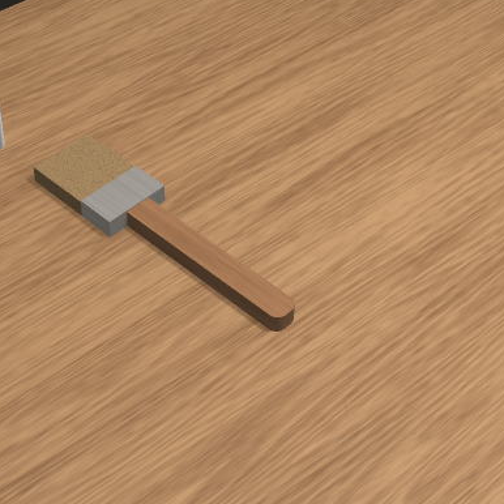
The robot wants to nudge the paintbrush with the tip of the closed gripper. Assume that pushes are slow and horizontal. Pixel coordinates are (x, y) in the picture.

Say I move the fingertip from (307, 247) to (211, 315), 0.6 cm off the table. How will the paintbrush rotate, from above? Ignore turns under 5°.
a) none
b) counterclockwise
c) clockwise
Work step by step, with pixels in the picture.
In the picture, it goes mostly left.
The center of mass is at (143, 215).
The push's line passes below the center of mass.
Pushing left, below the center of mass, turns it clockwise.
Answer: c
